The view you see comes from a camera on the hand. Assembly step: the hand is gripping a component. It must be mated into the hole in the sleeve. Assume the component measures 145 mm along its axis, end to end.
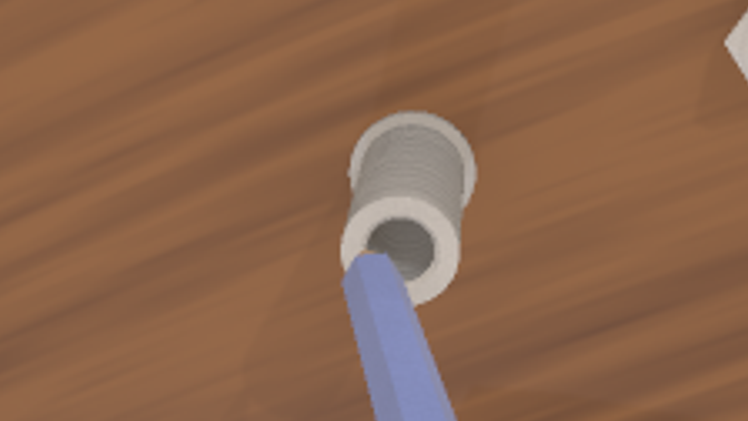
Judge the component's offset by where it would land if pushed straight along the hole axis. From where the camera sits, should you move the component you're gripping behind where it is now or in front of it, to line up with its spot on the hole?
Behind
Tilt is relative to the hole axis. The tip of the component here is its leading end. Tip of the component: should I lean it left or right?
Right.
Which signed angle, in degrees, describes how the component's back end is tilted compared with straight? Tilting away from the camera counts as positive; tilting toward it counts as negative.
-7°
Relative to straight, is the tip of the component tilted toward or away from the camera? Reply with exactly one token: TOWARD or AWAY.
AWAY
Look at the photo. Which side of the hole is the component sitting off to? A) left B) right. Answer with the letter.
A
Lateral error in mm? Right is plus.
-5.7 mm
